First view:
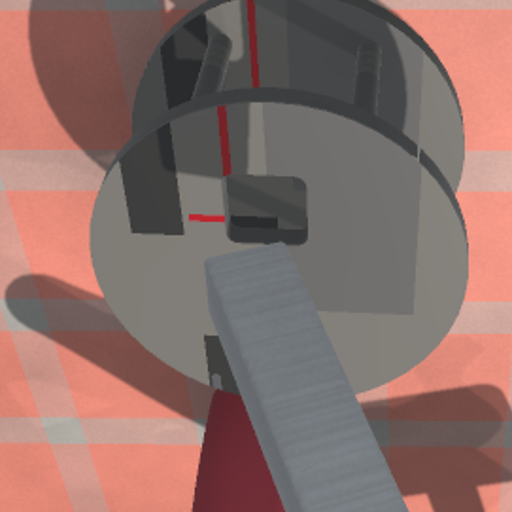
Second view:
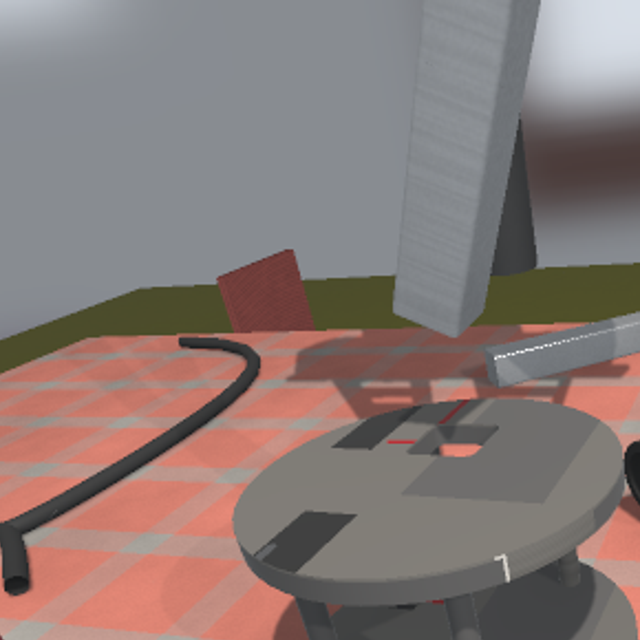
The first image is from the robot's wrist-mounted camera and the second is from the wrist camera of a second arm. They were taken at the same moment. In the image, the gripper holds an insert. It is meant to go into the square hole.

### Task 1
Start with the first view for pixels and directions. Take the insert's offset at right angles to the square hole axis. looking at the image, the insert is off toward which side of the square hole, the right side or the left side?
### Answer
the left side
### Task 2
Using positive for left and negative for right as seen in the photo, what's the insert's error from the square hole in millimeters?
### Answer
+0.9 mm
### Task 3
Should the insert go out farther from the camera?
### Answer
Yes
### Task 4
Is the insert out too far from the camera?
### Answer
No
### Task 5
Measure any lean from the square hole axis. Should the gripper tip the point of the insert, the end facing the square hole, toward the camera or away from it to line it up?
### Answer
Away from it
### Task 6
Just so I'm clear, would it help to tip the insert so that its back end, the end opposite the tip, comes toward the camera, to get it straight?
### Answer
Yes
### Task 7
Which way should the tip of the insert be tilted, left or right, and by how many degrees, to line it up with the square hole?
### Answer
Right, 24.1 degrees
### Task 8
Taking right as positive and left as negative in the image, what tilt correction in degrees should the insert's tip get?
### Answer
24.1°
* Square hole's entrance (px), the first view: (265, 210)
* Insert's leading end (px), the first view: (247, 279)
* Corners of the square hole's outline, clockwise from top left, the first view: (220, 173), (306, 177), (308, 246), (226, 242)
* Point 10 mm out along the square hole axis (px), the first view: (259, 243)
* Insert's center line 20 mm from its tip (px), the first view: (283, 365)
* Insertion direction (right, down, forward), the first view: [0.02, -0.71, 0.70]
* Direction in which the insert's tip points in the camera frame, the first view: [-0.37, -0.74, 0.56]
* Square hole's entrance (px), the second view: (453, 439)
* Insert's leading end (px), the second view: (439, 310)
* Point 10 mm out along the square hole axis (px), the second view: (444, 394)
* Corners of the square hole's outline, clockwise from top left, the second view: (402, 453), (436, 422), (501, 424), (471, 457)
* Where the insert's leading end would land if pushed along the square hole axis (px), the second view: (462, 430)
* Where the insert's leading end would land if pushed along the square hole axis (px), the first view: (264, 190)
